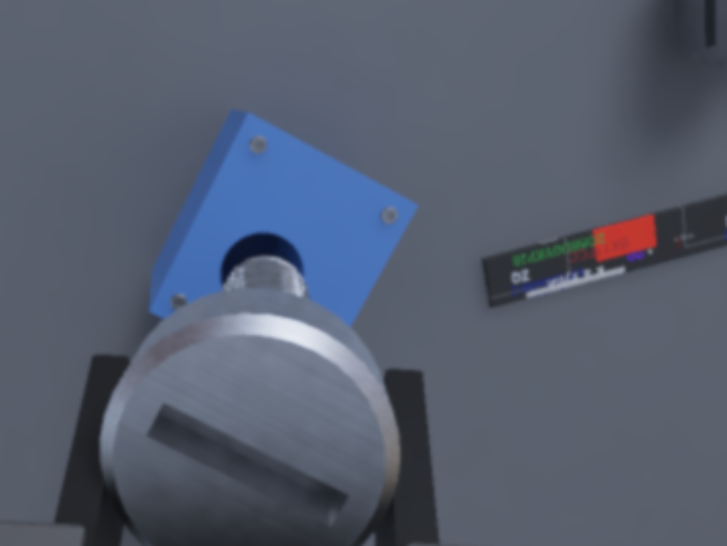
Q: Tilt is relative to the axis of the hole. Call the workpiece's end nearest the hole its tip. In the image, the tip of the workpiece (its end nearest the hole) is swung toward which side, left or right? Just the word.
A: right
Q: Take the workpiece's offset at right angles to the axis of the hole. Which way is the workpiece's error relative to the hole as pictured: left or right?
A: Left
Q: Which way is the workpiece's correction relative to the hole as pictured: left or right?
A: Right
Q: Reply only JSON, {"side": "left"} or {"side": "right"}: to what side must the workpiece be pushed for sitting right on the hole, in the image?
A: {"side": "right"}
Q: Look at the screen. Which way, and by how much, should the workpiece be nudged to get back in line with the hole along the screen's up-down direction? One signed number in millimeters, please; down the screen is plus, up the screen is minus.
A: -1 mm
